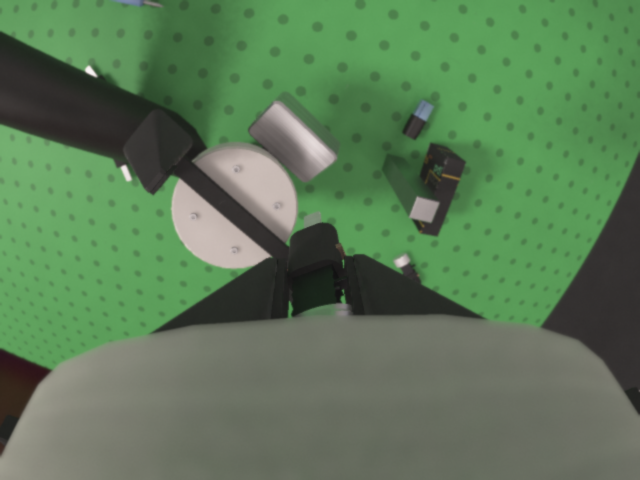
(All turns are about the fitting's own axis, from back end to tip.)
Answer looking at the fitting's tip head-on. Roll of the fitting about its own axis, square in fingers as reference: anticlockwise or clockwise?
clockwise
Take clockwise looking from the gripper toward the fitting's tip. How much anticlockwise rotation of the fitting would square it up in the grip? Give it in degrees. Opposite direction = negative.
-21
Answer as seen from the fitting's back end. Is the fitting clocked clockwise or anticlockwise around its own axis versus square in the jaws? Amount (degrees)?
21° anticlockwise
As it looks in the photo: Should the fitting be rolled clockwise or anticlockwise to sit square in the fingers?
clockwise
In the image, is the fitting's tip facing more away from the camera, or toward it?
away
